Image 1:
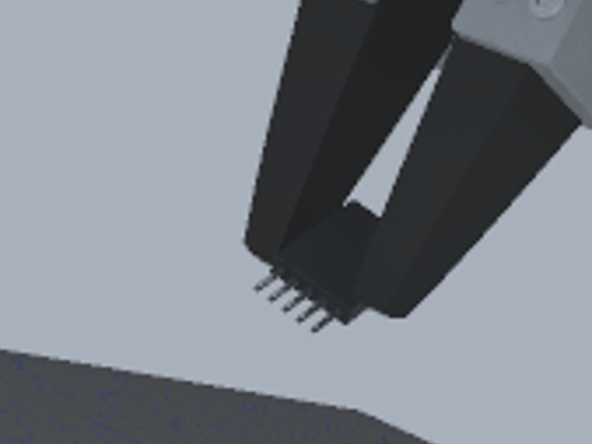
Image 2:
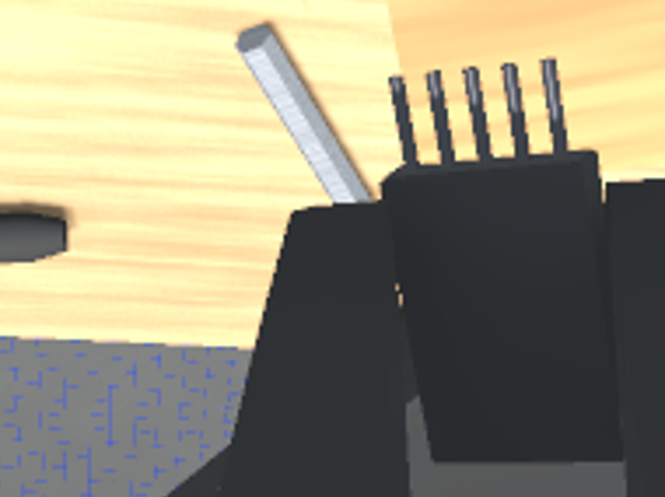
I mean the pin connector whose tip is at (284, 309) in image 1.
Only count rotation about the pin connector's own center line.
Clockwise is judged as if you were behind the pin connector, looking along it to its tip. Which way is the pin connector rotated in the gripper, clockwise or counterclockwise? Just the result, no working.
Counterclockwise

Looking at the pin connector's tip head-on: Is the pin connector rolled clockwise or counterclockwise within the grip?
Clockwise

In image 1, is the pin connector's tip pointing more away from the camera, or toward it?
Toward
